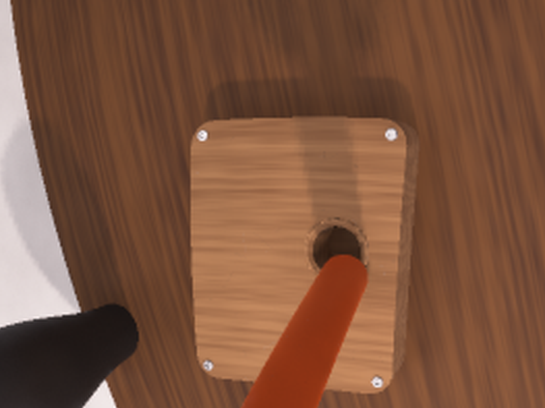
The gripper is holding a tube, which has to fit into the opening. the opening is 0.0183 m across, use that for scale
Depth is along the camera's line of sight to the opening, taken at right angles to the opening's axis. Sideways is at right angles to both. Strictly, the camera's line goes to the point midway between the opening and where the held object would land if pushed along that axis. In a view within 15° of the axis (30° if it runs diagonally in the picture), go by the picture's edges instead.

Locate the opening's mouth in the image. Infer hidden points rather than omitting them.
[335, 251]
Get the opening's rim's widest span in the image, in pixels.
50
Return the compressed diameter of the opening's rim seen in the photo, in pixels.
48
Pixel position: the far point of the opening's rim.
[314, 264]
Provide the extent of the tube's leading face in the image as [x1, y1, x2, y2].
[321, 254, 368, 298]
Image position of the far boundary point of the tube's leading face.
[325, 288]
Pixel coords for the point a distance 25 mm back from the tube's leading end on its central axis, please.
[329, 306]
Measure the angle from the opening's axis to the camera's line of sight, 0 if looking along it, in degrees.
21
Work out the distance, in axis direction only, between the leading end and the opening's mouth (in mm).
3.5
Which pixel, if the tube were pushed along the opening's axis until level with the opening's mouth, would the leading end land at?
[347, 275]
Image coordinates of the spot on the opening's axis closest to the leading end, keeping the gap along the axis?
[331, 253]
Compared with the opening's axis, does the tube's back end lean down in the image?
Yes
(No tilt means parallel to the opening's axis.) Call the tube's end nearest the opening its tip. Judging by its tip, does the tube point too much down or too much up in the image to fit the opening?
up
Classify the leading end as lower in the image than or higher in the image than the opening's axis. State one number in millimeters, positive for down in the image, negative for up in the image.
9.6
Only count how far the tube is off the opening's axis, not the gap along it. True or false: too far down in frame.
True
